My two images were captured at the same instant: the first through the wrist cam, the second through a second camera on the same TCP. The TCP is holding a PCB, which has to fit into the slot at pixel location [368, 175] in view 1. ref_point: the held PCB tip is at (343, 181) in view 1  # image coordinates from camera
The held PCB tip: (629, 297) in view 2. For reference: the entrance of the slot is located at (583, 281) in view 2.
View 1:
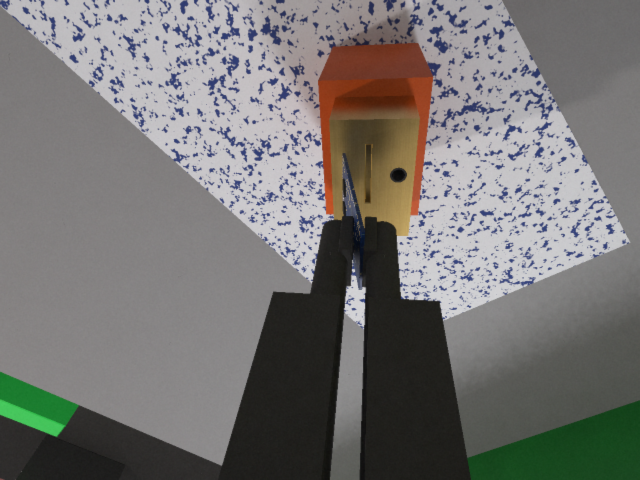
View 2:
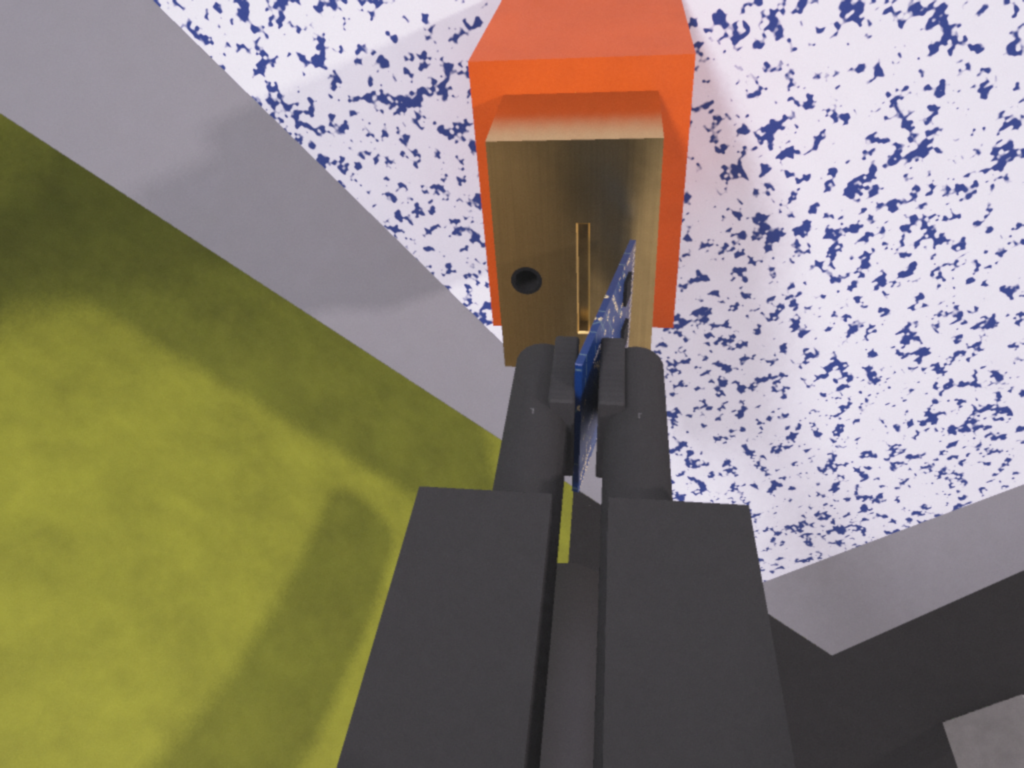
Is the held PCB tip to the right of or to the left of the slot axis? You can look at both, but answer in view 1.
left

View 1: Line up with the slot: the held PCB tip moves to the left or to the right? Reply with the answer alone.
right

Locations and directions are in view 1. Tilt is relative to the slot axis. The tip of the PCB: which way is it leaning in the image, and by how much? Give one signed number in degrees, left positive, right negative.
11°

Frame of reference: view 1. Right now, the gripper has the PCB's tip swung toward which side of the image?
Left

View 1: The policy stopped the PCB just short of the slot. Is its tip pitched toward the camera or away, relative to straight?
Its tip is pitched toward the camera.

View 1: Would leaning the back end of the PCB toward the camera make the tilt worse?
No

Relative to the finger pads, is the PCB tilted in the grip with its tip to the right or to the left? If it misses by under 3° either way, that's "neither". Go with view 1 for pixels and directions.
left

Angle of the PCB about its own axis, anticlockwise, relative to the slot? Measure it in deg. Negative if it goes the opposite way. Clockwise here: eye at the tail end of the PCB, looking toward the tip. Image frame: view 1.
-1
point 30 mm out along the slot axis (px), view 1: (367, 203)
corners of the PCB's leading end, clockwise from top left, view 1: (342, 153), (345, 152), (345, 206), (342, 206)
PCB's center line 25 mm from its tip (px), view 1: (349, 208)
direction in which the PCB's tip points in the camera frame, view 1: [-0.07, -0.66, 0.75]
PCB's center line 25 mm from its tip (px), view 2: (612, 341)
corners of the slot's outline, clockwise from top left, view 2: (577, 224), (588, 224), (588, 332), (578, 332)
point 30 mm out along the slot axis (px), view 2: (578, 340)
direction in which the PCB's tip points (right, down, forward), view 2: [0.30, -0.54, 0.78]
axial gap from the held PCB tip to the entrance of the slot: 8 mm
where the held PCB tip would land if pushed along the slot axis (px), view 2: (629, 282)
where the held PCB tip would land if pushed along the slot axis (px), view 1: (344, 174)

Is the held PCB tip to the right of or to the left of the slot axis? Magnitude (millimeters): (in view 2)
13 mm right

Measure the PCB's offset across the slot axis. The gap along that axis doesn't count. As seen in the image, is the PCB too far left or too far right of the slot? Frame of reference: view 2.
Too far right
